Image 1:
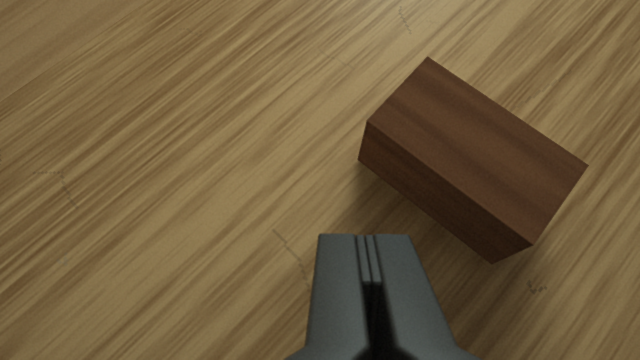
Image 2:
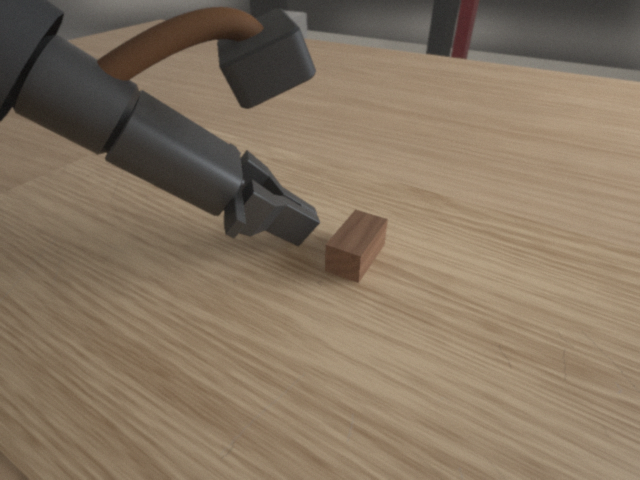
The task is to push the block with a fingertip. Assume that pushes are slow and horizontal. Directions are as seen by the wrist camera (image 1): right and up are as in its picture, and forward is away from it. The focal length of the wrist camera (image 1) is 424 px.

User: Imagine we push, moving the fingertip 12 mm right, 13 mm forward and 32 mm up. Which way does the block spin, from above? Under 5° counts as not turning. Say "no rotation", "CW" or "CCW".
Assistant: CW

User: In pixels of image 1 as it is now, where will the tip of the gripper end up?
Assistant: (406, 134)

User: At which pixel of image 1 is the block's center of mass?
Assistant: (460, 162)

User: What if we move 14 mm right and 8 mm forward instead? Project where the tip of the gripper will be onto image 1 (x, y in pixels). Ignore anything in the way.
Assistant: (417, 270)

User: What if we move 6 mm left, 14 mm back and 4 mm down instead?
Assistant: (334, 320)
